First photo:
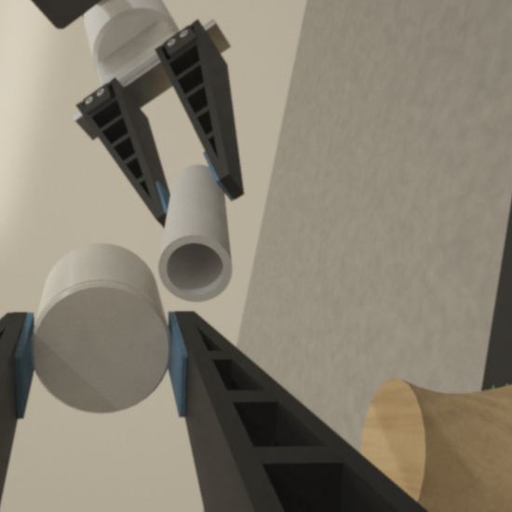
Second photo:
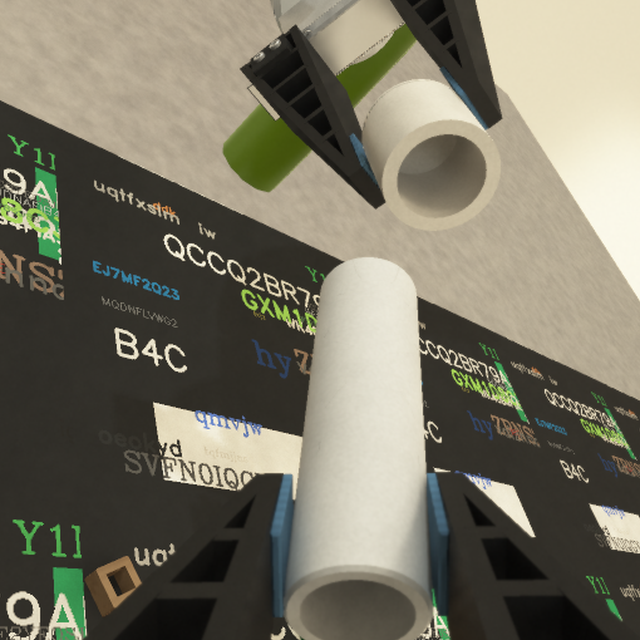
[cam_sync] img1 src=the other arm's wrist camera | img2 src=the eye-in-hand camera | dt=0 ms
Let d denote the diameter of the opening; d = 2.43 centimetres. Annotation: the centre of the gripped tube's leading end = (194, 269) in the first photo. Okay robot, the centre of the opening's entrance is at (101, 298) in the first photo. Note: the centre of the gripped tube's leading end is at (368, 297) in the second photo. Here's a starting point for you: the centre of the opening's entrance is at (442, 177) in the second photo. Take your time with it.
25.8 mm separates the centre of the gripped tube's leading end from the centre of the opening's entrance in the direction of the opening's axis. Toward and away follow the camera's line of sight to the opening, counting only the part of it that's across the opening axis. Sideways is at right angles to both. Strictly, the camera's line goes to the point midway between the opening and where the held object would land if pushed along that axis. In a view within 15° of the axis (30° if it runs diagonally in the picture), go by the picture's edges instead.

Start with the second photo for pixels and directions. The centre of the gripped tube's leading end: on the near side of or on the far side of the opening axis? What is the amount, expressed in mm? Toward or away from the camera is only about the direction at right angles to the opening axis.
7.3 mm to the far side
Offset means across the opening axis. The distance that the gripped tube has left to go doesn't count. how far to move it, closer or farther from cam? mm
closer, 7.3 mm
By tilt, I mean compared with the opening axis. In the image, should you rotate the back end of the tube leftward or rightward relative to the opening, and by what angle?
Rightward, 11°
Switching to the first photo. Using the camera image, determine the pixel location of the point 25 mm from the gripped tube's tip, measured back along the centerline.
(196, 239)
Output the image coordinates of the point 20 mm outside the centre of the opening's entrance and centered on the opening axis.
(101, 274)
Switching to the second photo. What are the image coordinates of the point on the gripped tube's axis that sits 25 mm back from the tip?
(366, 364)
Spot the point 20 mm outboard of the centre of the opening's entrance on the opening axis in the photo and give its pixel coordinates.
(463, 213)
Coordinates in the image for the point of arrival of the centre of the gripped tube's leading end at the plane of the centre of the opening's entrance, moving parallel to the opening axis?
(350, 244)
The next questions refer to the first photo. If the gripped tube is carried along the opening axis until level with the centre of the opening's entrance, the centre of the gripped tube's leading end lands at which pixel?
(209, 300)
